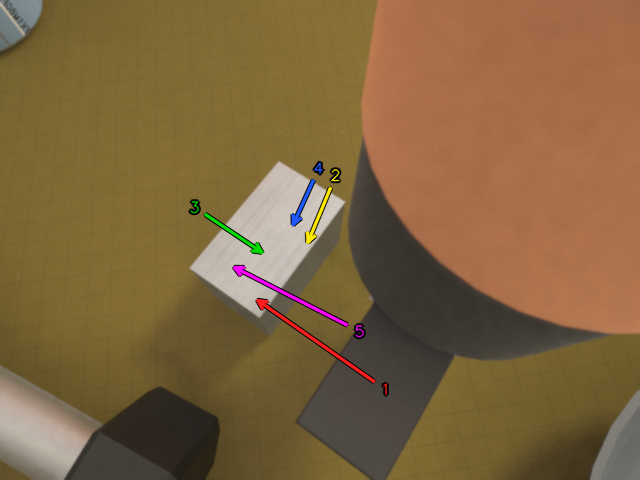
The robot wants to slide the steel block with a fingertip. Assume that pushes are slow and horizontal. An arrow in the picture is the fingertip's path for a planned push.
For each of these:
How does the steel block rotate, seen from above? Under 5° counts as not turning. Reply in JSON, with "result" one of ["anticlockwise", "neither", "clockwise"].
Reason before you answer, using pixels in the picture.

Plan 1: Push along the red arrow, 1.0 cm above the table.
Center of mass: [274, 252]
Path: [373, 381] to [258, 300]
Looking along the push, its line passes 2.0 cm left of the center of mass.
Pushing on the left turns it clockwise.
Answer: {"result": "clockwise"}
